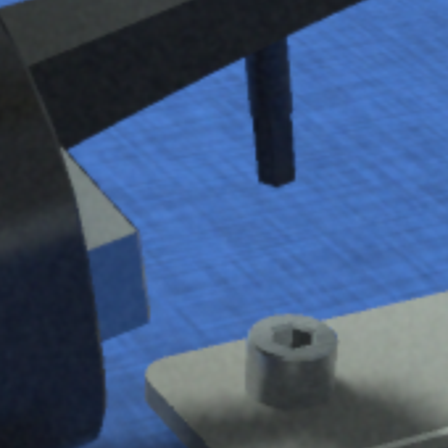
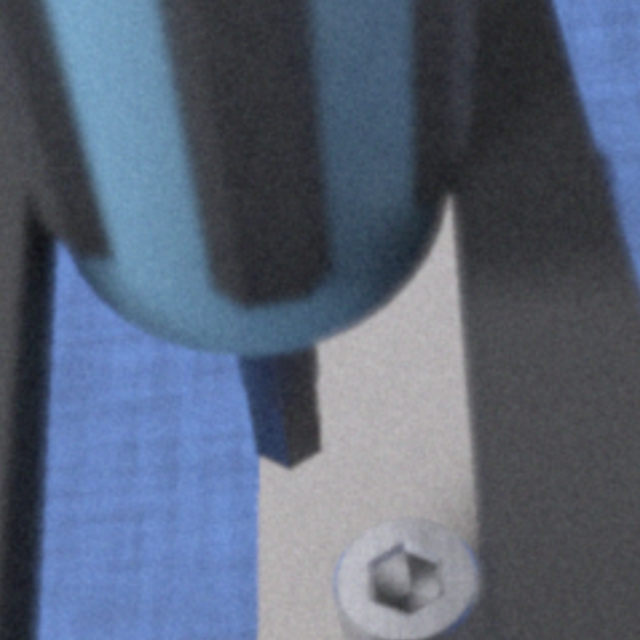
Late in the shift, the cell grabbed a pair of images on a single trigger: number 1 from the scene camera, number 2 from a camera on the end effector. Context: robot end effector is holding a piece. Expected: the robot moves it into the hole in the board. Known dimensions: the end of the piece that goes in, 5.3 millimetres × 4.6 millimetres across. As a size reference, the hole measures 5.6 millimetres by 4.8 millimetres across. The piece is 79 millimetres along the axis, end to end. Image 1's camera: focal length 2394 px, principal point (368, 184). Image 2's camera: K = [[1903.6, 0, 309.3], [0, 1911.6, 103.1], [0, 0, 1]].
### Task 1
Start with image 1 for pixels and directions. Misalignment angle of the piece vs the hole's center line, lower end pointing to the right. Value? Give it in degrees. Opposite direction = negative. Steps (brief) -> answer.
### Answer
Lower end at (277, 177)
10 mm back along its center line: (271, 110)
If it were straight, that would be at (281, 103)
The difference has a component of 10.1 px to the left
At about 8.26 px/mm, that's 10.1 / 8.26 = 1.2 mm
Its top leans asin(1.2 / 10) = 7° that way, so its lower end points to the right
=> +7
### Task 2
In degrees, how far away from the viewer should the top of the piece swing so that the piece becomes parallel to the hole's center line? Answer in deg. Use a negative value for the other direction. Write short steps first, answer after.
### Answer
Lower end at (277, 177)
10 mm back along its center line: (271, 110)
If it were straight, that would be at (281, 103)
The difference has a component of 5.5 px toward the viewer
At about 3.47 px/mm, that's 5.5 / 3.47 = 1.6 mm
Its top leans asin(1.6 / 10) = 9° that way, so its lower end points away from the viewer
=> +9
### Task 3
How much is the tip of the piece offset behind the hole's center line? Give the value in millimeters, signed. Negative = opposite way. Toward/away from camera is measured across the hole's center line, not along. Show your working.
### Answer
Image 1: lower end at (277, 177), hole at (292, 335)
Image 2: lower end at (289, 437), hole at (405, 578)
Let g be the gap along the axis, d the offset away from image 1's camera, and s the offset to the right in image 1
s ≈ -3.2 mm
In image 1 it looks 19.3 mm out along the axis: 0.86 g + 0.5 d = 19.3
In image 2 it looks -6.3 mm across the axis (right is positive): -0.8 d + 0.6 s = -6.3
Solving: g = 19.3 mm, d = 5.5 mm
=> +5.5
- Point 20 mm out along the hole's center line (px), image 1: (302, 192)
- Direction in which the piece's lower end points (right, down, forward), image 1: [0.05, 0.81, 0.58]
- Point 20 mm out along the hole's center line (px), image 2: (378, 423)
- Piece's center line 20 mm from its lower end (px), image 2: (269, 297)
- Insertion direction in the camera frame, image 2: [0.13, 0.71, 0.69]
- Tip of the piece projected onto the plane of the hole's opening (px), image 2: (323, 583)
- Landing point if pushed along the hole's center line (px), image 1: (268, 311)
